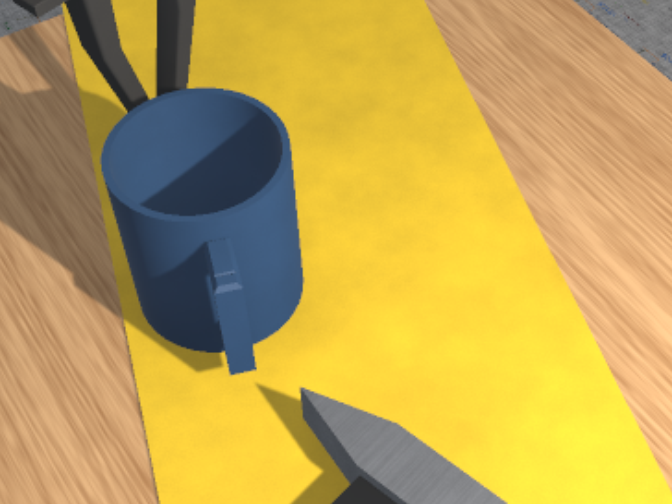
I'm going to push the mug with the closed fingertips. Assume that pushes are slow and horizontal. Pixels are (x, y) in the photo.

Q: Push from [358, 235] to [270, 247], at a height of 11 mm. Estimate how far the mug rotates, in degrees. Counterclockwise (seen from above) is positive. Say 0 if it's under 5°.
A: 10
